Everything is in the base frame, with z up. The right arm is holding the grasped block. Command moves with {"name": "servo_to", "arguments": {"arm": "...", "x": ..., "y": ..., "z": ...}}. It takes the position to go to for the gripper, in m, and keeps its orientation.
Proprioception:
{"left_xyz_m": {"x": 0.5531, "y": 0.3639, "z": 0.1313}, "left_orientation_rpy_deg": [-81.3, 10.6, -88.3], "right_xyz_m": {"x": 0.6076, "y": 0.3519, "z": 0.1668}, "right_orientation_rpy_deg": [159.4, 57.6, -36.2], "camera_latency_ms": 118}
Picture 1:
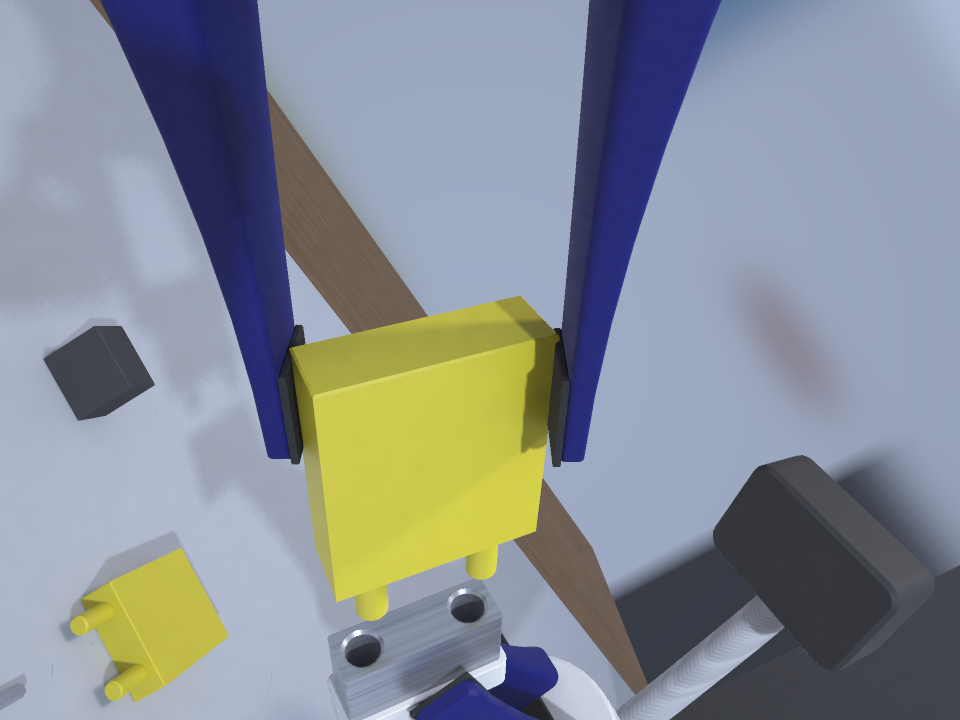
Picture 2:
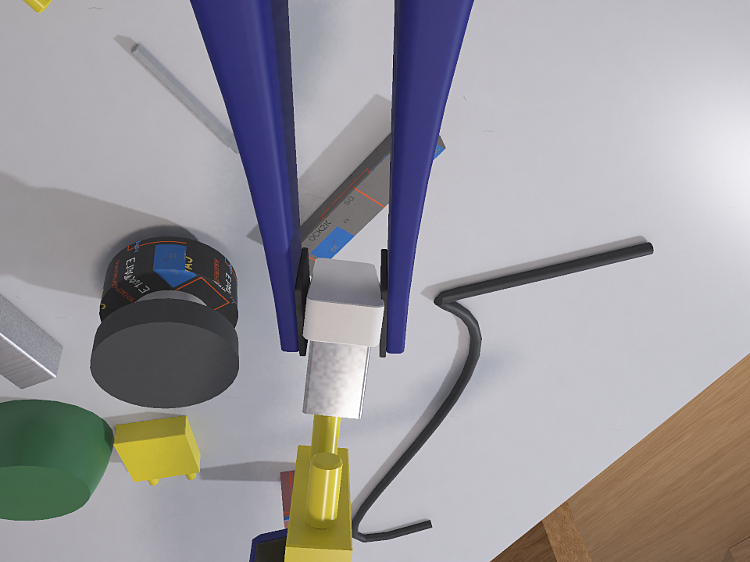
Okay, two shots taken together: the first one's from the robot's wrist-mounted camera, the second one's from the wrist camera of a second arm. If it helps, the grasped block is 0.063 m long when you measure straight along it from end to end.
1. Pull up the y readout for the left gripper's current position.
0.3639 m
